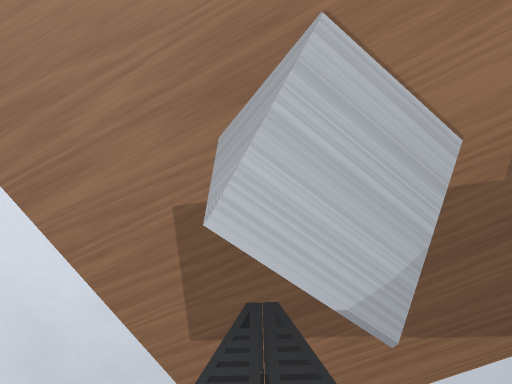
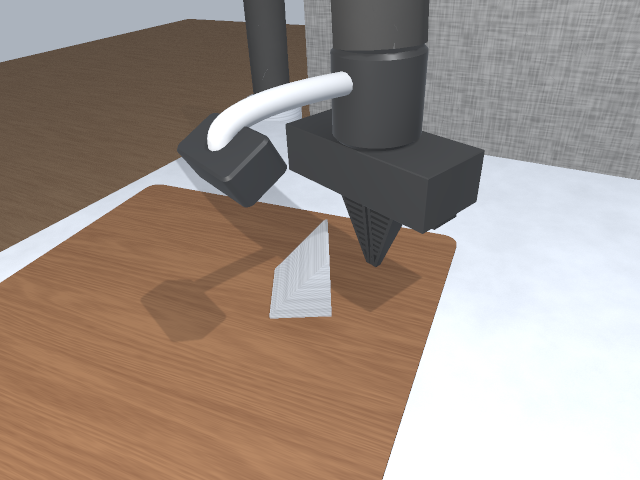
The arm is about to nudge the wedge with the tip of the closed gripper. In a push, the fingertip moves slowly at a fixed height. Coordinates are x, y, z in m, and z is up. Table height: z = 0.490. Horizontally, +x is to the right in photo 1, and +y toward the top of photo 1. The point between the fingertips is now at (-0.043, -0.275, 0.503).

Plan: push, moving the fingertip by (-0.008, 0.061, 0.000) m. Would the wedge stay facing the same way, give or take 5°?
No.

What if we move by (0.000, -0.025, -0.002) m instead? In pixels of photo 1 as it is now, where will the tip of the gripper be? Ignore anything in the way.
(261, 354)
